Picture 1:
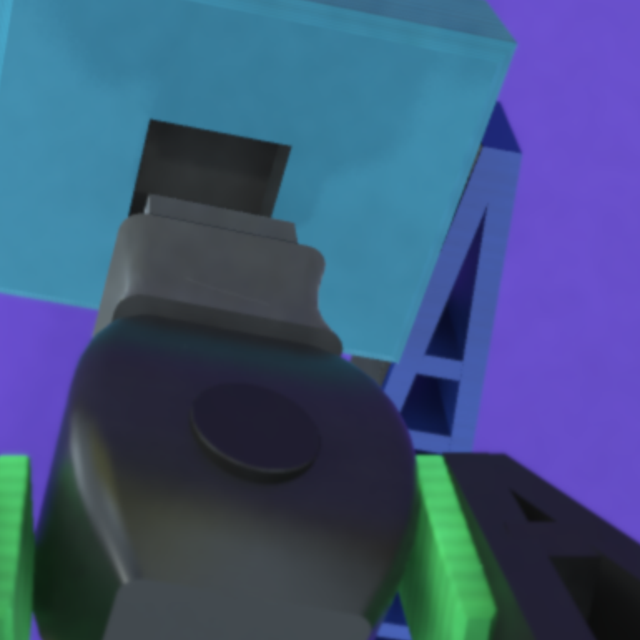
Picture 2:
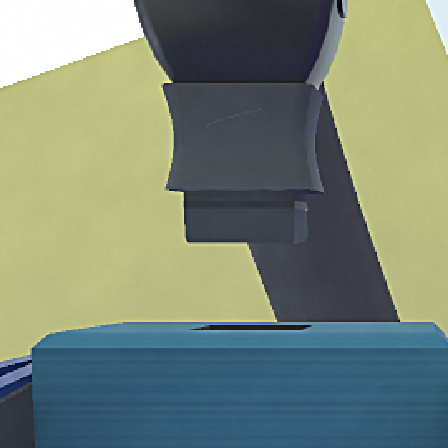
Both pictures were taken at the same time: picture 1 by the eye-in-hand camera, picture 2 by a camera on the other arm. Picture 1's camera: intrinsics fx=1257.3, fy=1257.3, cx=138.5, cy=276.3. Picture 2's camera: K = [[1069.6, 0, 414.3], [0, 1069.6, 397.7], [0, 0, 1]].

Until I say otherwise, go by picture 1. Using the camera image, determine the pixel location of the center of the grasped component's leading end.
[203, 266]

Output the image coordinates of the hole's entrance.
[204, 196]

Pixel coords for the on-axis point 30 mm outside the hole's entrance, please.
[218, 354]

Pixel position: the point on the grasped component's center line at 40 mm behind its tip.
[219, 564]

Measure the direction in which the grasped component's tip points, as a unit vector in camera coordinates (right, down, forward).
[0.01, -0.54, 0.84]

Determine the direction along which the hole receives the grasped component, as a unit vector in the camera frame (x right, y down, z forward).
[0.01, -0.50, 0.86]

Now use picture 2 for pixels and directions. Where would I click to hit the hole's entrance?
[253, 327]

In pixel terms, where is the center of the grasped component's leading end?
[249, 242]

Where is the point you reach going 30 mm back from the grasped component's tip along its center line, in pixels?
[244, 12]

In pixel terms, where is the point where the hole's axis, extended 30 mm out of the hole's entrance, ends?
[249, 106]

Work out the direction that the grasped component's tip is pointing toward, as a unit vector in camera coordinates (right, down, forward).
[0.00, 0.99, 0.16]

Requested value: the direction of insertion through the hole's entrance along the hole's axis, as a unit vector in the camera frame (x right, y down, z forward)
[0.00, 0.99, 0.11]

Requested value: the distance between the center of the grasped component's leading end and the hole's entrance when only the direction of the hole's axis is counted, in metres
0.012 m

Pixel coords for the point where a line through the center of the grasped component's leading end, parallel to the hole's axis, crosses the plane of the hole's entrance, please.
[250, 328]

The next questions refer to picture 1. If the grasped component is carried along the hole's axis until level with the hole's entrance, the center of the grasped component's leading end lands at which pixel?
[199, 212]

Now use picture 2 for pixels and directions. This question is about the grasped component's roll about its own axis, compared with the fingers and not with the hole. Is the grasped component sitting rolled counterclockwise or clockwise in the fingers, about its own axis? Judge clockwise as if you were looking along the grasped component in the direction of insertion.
Clockwise

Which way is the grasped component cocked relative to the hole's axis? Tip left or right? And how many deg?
0°

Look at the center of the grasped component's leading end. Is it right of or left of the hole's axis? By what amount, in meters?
0.000 m

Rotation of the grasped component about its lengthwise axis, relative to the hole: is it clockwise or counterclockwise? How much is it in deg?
Clockwise, 1°

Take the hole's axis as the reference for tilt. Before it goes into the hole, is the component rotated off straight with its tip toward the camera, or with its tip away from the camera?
It's rotated with its tip away from the camera.

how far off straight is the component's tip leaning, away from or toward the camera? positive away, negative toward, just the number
+3°

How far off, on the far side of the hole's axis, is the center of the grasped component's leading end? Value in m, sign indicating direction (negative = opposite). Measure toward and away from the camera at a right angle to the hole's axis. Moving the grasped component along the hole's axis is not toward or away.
-0.002

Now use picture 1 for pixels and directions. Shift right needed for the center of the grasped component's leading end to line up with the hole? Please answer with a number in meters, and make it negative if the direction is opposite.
0.001

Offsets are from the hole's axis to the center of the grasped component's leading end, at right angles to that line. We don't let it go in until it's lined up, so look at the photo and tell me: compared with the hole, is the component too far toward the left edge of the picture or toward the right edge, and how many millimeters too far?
Toward the left edge, 1 mm
